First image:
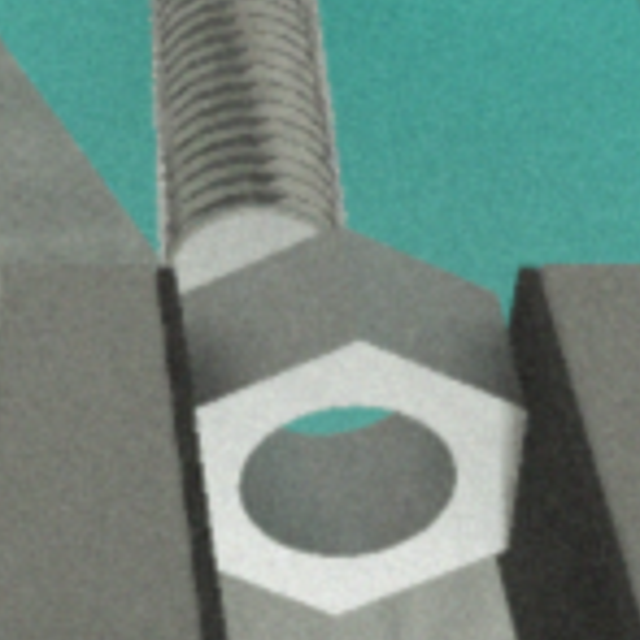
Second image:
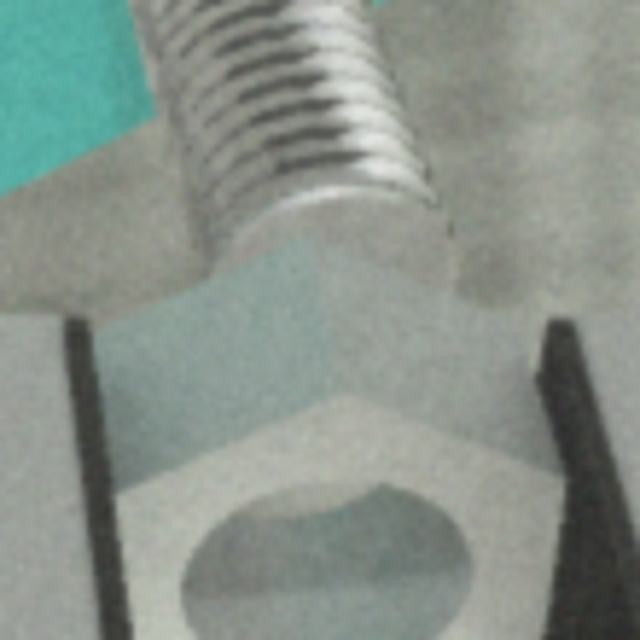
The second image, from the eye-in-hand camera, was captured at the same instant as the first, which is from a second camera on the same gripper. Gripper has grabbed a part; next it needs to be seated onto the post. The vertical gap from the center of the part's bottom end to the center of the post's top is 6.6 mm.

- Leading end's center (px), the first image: (326, 360)
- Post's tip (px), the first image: (256, 280)
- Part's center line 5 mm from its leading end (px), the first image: (338, 431)
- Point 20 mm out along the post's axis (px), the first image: (280, 563)
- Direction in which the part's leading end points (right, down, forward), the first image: [0.02, -0.59, 0.81]
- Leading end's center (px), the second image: (288, 418)
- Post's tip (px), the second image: (335, 284)
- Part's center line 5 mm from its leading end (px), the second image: (310, 514)
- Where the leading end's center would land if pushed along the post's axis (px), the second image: (255, 299)
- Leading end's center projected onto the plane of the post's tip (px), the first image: (316, 274)

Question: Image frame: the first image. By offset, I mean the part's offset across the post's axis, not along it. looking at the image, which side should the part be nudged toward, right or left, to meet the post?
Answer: left

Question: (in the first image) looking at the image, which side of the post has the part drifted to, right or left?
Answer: right
